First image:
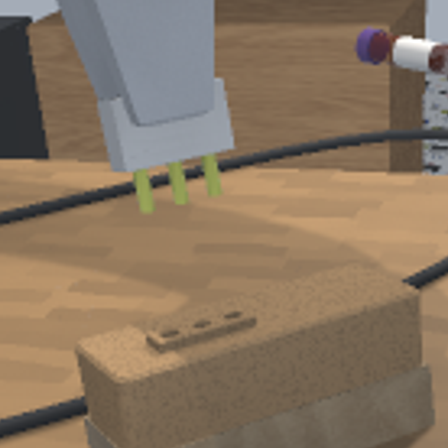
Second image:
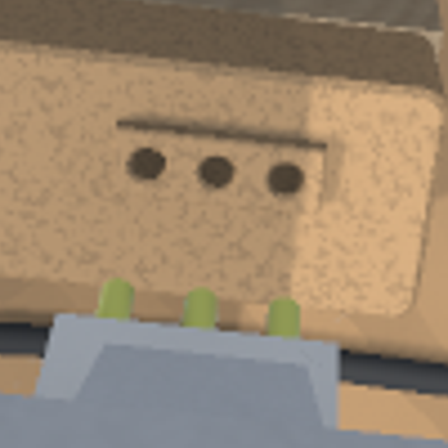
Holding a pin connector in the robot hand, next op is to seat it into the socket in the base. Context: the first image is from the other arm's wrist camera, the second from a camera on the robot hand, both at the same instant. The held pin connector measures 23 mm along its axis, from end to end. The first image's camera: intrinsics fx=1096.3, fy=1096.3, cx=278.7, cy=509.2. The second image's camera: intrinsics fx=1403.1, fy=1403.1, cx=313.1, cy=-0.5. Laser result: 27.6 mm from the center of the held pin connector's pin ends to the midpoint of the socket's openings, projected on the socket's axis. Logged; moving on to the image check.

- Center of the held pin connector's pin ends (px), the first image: [182, 203]
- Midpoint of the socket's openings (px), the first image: [200, 324]
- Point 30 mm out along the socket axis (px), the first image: [181, 192]
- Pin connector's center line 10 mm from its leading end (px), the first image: [172, 155]
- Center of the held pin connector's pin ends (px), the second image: [201, 300]
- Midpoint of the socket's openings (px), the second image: [217, 173]
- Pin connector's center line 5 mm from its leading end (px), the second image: [197, 335]
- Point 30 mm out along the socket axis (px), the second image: [196, 314]
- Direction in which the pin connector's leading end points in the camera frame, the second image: [0.01, -0.45, 0.89]
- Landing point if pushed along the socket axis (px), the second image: [220, 172]
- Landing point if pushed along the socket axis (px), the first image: [200, 324]

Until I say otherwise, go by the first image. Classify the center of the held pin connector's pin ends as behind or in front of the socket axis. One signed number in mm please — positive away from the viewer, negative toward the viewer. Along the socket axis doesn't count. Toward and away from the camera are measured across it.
0

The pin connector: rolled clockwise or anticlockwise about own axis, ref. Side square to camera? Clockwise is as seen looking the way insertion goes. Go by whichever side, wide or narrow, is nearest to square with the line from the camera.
Anticlockwise

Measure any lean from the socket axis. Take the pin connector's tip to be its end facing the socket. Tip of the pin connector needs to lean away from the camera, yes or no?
Yes

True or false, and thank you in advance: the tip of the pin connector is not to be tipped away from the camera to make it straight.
False

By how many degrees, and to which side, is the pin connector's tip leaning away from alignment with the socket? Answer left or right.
3 degrees, right

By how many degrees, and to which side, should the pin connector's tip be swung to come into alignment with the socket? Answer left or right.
3 degrees, left
